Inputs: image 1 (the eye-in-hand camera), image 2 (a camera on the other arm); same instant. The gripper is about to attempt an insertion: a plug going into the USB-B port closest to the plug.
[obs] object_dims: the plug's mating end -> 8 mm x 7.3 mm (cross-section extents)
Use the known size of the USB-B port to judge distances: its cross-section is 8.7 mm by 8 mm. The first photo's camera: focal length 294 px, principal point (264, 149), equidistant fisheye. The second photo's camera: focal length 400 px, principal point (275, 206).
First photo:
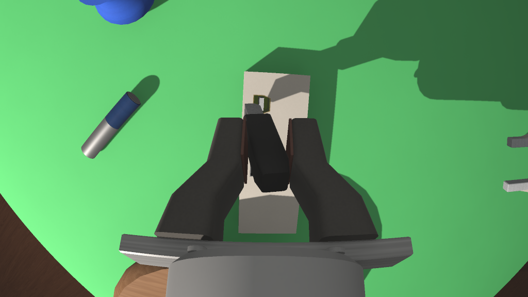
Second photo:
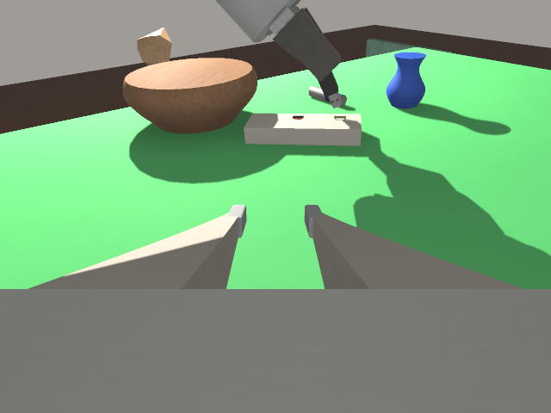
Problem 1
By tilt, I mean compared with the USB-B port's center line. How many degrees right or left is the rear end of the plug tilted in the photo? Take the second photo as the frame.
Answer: 23° left.
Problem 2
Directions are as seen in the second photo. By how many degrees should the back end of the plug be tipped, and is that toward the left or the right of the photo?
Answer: 23°, toward the right.
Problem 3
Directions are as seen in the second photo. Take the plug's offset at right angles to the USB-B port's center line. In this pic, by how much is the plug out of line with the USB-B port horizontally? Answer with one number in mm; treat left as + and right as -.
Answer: +2.3 mm
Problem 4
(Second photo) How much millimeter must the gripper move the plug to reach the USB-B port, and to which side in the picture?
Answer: 2.3 mm to the right
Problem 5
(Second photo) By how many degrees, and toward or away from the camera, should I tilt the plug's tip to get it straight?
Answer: 8 degrees, toward the camera.
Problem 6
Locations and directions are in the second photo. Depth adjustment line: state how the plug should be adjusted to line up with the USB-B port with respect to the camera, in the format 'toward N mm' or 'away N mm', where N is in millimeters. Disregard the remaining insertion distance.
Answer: toward 5.0 mm
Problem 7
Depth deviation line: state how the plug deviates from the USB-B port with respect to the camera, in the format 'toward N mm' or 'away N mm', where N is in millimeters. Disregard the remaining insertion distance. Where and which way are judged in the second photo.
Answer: away 5.0 mm
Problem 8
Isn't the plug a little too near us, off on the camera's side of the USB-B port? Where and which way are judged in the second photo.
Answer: No
